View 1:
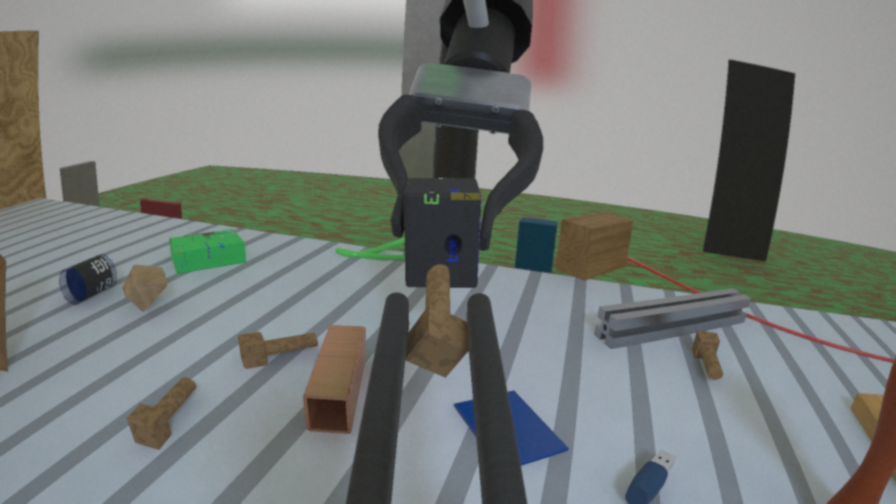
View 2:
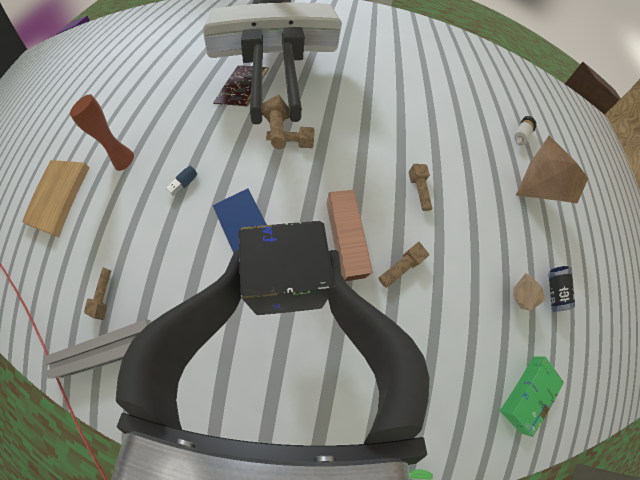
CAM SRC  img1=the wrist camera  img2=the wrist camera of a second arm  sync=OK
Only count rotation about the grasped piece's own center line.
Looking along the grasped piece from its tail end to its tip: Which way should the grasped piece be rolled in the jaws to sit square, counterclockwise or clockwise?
Counterclockwise
